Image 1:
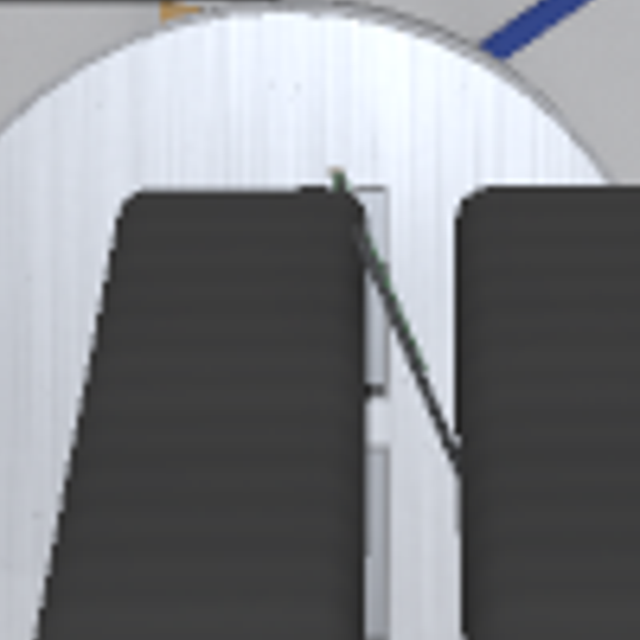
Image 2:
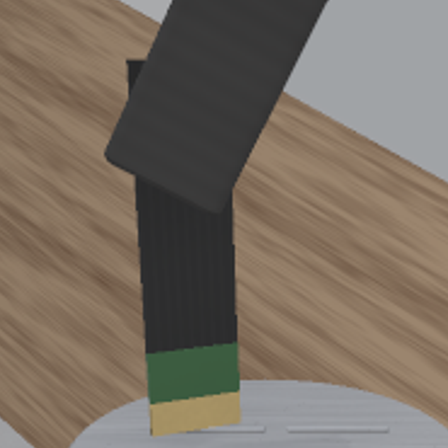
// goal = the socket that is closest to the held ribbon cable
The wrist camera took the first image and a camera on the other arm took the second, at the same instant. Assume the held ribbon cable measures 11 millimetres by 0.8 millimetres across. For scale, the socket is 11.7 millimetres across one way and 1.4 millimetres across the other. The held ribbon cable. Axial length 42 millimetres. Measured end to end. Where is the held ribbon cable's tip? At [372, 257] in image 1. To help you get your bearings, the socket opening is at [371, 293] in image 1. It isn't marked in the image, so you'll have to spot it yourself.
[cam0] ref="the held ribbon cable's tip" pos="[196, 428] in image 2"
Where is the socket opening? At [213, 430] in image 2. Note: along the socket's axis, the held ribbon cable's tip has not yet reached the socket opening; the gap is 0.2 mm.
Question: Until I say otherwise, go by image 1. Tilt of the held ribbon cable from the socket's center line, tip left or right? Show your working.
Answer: Tip at [372, 257]
30 mm back along its center line: [401, 330]
If it were straight, that would be at [361, 347]
The difference has a component of 40.3 px right
At about 22.61 px/mm, that's 40.3 / 22.61 = 1.8 mm
Its rear end leans asin(1.8 / 30) = 3° that way, so its tip points left
Final answer: Left
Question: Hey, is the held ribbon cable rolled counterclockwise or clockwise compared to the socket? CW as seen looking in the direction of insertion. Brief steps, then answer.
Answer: Across its tip, its midline runs from [365, 260] to [378, 254]
Matched to the socket, that would run from [365, 257] to [378, 257]
So it's rolled about 23° counterclockwise
Final answer: Counterclockwise
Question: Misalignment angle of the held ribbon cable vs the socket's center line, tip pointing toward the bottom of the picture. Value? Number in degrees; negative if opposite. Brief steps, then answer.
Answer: Tip at [372, 257]
30 mm back along its center line: [401, 330]
If it were straight, that would be at [361, 347]
The difference has a component of 16.3 px toward the top of the picture
At about 22.74 px/mm, that's 16.3 / 22.74 = 0.7 mm
Its rear end leans asin(0.7 / 30) = 1° that way, so its tip points toward the bottom of the picture
Final answer: 1
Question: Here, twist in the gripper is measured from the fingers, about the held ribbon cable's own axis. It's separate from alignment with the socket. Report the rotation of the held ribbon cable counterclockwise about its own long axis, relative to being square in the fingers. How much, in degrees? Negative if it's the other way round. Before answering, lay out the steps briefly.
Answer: Across its tip, its midline runs from [365, 260] to [378, 254]
Square in the fingers, that would run from [365, 257] to [378, 257]
So it's rolled about 23° counterclockwise
Final answer: 23
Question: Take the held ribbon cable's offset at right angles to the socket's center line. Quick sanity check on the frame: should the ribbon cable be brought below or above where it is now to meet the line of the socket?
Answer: Below
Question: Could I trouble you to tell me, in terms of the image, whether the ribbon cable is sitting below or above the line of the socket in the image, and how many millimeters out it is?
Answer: Above, 2.1 mm
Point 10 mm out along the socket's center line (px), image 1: [368, 321]
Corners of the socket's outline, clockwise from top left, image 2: [165, 427], [262, 427], [262, 432], [164, 432]
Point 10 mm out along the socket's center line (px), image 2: [212, 350]
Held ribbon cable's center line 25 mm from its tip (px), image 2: [185, 217]
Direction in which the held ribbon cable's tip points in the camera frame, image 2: [0.02, 0.96, 0.29]
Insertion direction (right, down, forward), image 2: [0.00, 0.94, 0.35]
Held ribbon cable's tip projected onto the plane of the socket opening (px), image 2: [196, 430]
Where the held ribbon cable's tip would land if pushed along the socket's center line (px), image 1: [372, 257]
